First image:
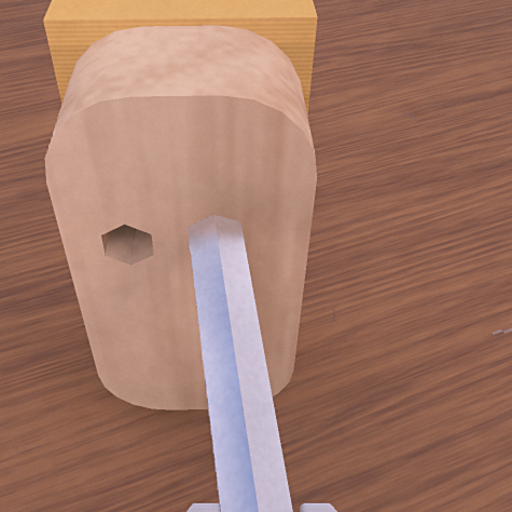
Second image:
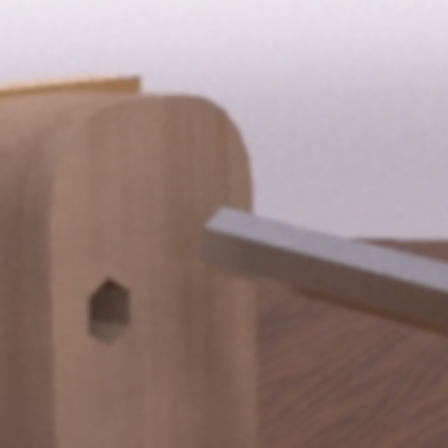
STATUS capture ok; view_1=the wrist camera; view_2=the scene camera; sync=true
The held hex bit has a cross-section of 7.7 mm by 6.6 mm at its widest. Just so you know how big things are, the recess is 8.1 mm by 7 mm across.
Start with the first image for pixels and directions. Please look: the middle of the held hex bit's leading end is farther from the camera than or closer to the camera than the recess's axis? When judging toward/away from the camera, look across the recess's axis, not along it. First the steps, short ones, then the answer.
The first image: leading end at (214, 230), recess at (128, 245)
The second image: leading end at (215, 238), recess at (109, 312)
Let g be the gap along the axis, d the offset away from the first image's camera, and s the offset to the right in the first image
s ≈ 11.3 mm
In the first image it looks -3.3 mm out along the axis: 0.7 g + 0.71 d - 0.06 s = -3.3
In the second image it looks -9.9 mm across the axis (down is positive): 1.0 d - 0.1 s = -9.9
Solving: g = 5.1 mm, d = -8.8 mm
Answer: Closer
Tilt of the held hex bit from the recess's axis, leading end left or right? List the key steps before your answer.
Leading end at (214, 230)
30 mm back along its center line: (249, 468)
If it were straight, that would be at (215, 450)
The difference has a component of 39.4 px right
At about 10.3 px/mm, that's 39.4 / 10.3 = 3.8 mm
Its back end leans asin(3.8 / 30) = 7° that way, so its leading end points left
Answer: Left
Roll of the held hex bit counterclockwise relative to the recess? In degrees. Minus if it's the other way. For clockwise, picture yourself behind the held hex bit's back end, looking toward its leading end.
0
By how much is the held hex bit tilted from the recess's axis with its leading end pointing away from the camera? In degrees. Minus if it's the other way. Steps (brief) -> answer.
If it were straight, the held hex bit would be seen about 43° from end-on
It's seen about 53° from end-on
Its back end leans 53 - 43 = 10° farther from the camera, so its leading end points closer to the camera
Answer: -10
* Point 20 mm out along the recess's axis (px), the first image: (112, 363)
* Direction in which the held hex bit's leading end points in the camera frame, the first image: [-0.13, -0.81, 0.57]
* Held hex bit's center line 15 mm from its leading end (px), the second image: (330, 269)
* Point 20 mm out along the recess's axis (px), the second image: (250, 330)
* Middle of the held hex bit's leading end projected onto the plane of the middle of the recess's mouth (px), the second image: (180, 235)
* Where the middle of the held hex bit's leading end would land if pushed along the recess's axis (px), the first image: (213, 204)
